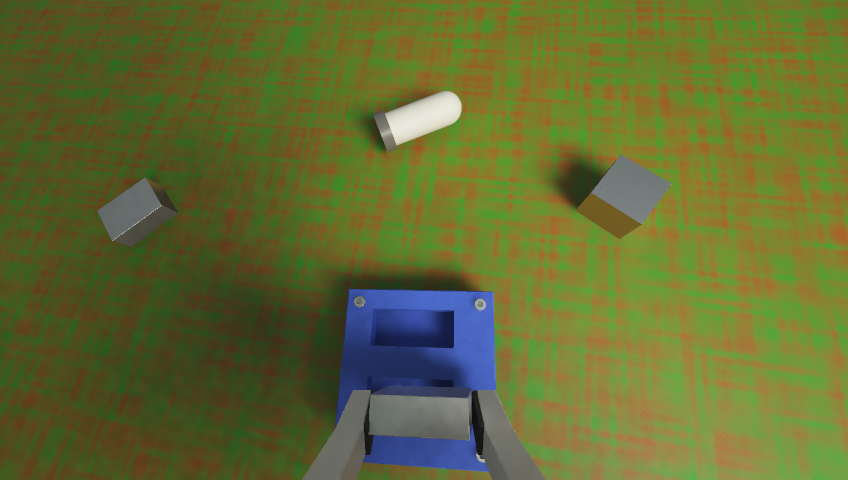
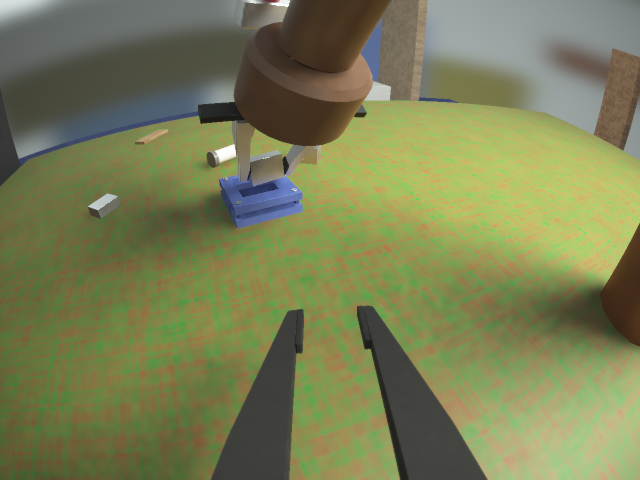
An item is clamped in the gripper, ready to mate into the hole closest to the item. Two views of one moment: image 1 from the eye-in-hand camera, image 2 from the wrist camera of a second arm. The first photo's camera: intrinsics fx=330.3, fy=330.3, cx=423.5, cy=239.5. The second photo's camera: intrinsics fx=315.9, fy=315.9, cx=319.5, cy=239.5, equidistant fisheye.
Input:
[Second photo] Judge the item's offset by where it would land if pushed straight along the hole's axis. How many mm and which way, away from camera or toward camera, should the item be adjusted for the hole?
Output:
3 mm toward the camera.
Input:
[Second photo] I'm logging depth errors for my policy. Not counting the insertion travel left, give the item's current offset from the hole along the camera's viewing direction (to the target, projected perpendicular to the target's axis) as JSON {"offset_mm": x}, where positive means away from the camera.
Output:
{"offset_mm": 3}
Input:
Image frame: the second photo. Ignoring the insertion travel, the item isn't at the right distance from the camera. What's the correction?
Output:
Bring it closer to the camera.
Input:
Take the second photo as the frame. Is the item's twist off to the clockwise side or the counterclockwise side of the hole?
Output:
counterclockwise
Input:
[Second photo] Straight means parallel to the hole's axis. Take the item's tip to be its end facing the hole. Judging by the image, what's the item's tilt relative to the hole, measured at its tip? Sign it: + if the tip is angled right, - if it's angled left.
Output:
4°
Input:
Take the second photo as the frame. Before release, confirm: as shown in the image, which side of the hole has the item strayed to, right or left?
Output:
Right
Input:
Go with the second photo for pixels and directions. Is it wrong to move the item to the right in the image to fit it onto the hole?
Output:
Yes
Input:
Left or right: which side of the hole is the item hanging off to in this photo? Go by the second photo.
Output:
right
